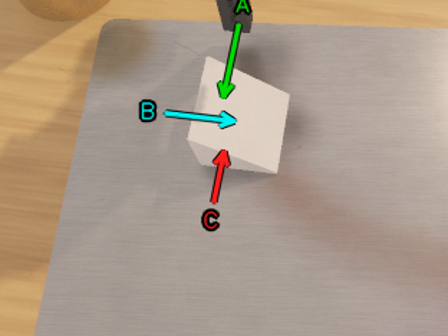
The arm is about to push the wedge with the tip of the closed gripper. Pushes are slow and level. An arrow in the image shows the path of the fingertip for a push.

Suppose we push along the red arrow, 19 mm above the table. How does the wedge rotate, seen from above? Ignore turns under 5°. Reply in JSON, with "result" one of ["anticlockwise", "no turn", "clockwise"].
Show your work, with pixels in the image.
The push goes from (213, 201) to (223, 152).
In the image, it goes mostly up.
The center of mass is at (232, 119). Projected to the push's height, it's at (231, 115).
The push's line passes through the center of mass.
Pushing up, through the center of mass, slides it with almost no turn.
Answer: {"result": "no turn"}
